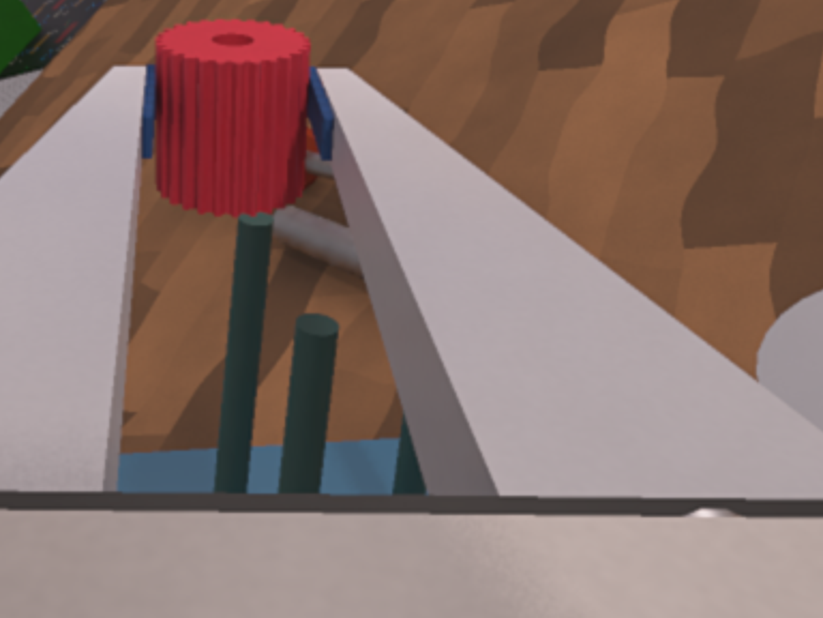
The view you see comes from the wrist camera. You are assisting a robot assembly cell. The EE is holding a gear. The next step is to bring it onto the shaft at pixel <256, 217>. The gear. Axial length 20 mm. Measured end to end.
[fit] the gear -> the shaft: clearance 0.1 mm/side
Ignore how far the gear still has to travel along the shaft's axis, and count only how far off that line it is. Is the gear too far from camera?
No
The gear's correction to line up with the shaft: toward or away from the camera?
Away
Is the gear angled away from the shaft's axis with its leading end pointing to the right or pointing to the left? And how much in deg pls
right, 3°
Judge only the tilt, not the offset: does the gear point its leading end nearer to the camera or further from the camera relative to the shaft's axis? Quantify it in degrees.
further, 2°
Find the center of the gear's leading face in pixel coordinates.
(229,184)
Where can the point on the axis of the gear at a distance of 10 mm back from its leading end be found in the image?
(231,113)
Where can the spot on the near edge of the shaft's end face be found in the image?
(255,225)
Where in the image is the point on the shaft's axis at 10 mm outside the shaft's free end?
(262,153)
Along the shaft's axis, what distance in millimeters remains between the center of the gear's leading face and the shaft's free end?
10.2 mm
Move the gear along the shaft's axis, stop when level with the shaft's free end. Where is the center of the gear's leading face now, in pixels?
(223,255)
